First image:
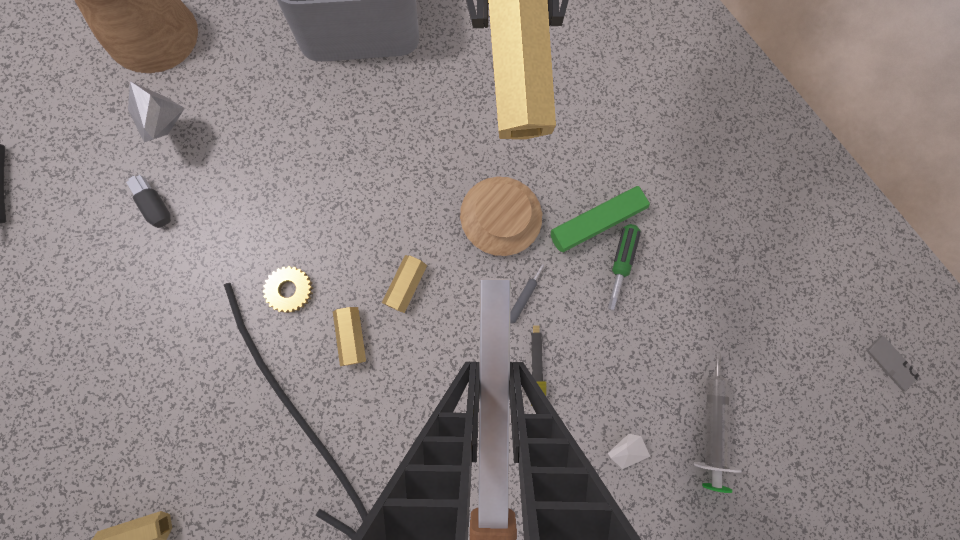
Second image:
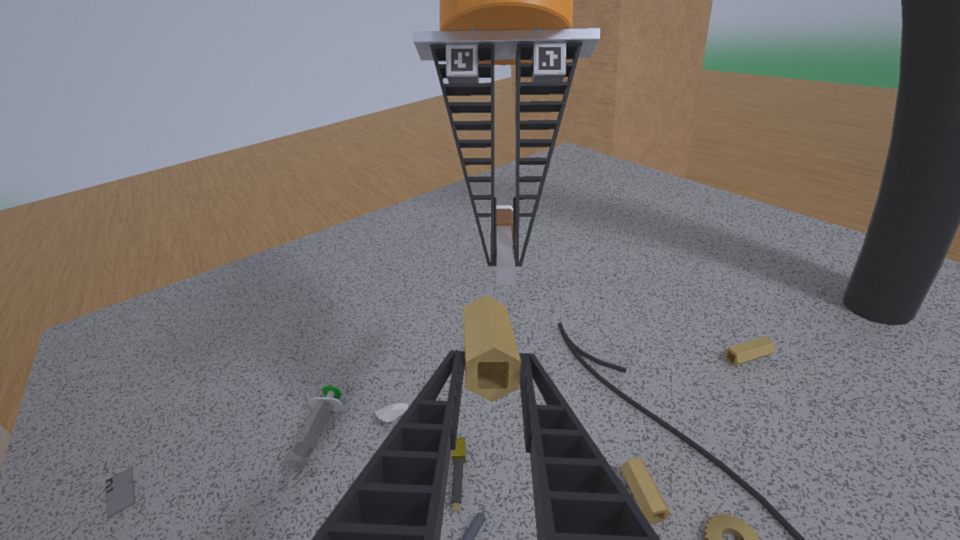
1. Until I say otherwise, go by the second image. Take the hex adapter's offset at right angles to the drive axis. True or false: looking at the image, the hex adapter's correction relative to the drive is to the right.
True
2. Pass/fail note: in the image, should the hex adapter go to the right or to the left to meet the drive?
To the right
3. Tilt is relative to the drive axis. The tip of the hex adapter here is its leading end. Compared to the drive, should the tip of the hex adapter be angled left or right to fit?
Right.
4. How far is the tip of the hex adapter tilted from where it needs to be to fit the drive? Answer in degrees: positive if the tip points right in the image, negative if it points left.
-5°
